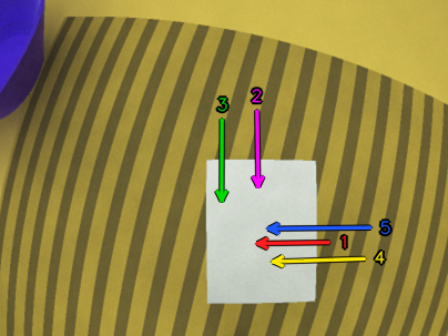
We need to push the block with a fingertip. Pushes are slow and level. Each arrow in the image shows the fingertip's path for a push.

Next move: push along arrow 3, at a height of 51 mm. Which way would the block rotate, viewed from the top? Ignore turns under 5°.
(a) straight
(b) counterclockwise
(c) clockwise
b
